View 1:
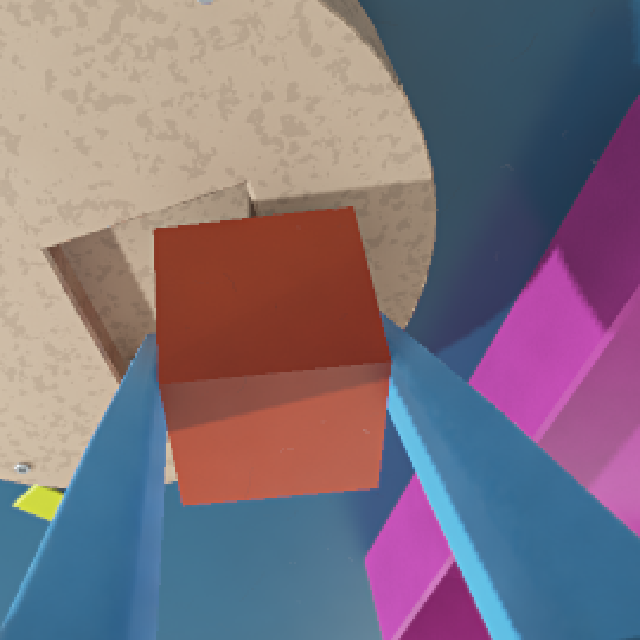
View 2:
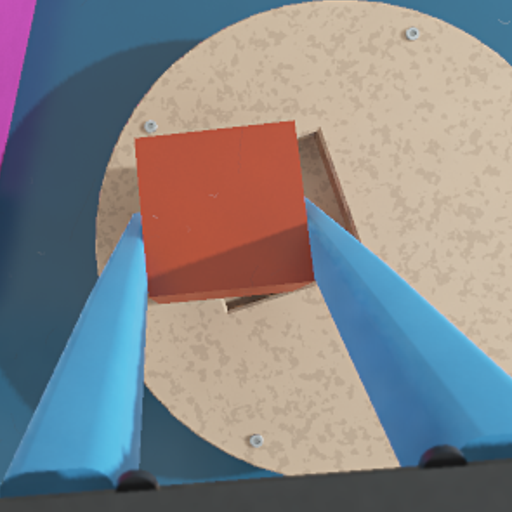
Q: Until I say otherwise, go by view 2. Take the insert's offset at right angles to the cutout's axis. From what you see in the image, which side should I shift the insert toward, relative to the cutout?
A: The right

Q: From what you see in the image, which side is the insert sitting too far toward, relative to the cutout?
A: The left

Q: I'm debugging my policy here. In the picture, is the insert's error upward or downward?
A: Downward

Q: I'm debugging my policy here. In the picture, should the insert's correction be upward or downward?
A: Upward

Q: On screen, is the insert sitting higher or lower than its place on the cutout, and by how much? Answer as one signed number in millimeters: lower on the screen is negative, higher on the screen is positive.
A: -4 mm

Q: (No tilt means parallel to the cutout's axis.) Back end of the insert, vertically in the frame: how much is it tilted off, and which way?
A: 5°, up

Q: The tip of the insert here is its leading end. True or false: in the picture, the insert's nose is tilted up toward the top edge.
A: False

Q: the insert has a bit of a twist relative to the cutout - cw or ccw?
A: cw

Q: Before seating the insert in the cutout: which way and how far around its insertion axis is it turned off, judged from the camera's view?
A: clockwise 13°

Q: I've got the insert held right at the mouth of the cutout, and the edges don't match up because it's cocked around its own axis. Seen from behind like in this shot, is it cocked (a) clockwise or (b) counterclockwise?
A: a
